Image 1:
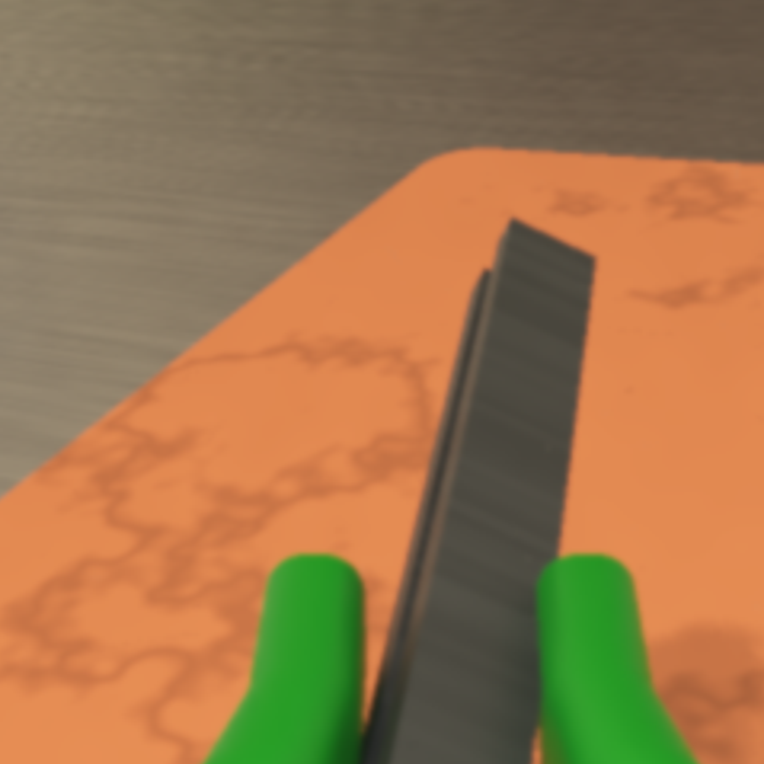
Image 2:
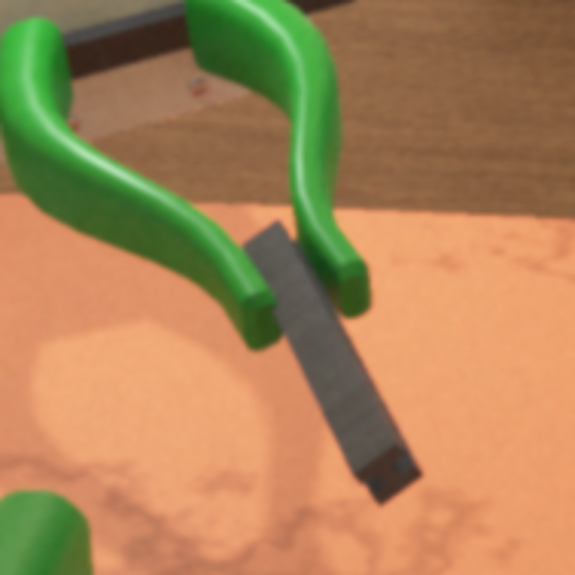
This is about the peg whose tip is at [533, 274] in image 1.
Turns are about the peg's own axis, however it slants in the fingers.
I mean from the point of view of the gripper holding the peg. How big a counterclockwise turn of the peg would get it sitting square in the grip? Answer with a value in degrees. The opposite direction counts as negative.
25
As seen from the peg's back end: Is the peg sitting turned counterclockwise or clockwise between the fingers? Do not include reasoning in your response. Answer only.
clockwise
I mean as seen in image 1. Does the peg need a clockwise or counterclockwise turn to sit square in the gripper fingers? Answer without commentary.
counterclockwise
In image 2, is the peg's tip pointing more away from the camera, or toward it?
toward
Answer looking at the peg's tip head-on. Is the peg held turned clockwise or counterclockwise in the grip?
counterclockwise
